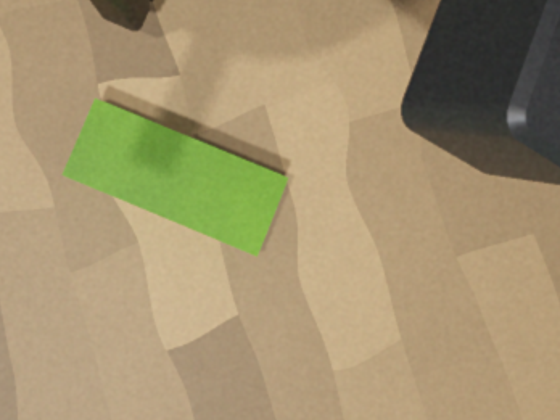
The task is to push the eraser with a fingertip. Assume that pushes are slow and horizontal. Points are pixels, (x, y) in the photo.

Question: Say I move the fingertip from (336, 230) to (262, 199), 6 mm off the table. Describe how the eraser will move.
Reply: It slides along with almost no turn.
